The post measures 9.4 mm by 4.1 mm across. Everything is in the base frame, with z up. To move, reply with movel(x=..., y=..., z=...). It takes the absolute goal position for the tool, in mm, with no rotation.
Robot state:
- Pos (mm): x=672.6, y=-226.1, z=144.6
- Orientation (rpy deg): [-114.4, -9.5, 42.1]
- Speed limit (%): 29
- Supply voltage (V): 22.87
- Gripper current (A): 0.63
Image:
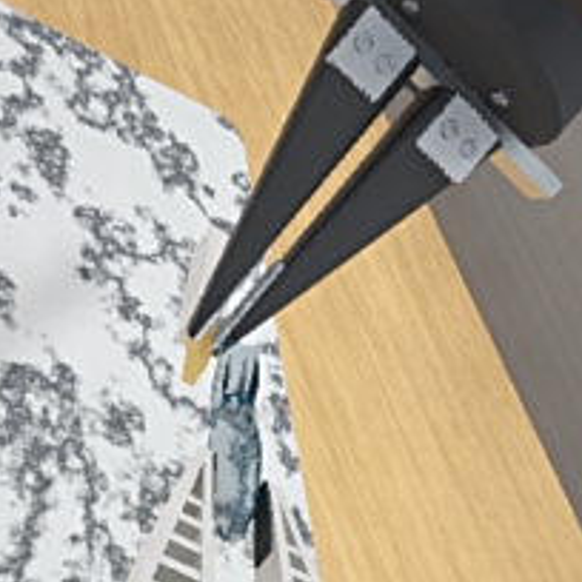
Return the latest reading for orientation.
[-114.4, -9.5, 42.1]
